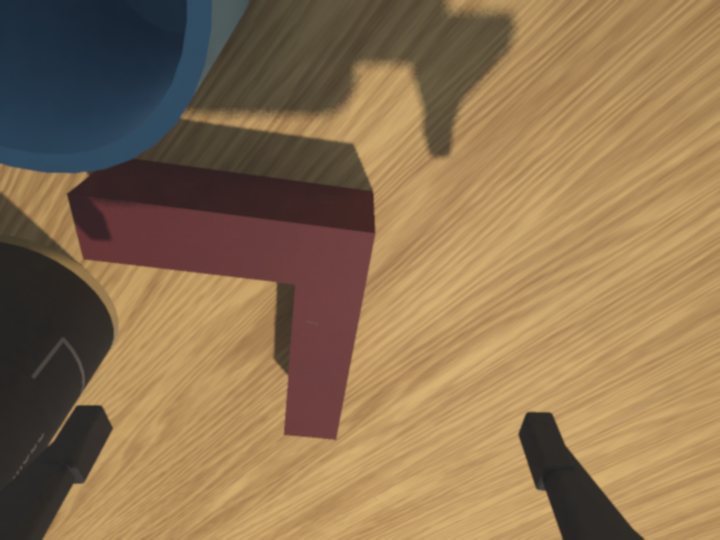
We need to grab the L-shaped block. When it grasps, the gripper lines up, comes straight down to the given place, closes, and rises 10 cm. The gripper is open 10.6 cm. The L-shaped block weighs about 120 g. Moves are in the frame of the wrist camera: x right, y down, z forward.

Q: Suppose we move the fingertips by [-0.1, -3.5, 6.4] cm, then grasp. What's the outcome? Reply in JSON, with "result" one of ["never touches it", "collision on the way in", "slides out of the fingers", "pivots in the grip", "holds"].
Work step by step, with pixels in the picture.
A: Open fingertips: [196, 277] and [461, 281]
Their height above the table: 0.7 cm
Way in: clear.
The fingers overlap it by 2.4 cm from their tips.
Width at the pads: 2.4 cm
Once gripped, the pads press on it about 5° from head-on.
Weight: about 120 g
Center of mass: [281, 287], 1.8 cm horizontally from the middle of where it's gripped
The pads can hold that.
Answer: {"result": "holds"}
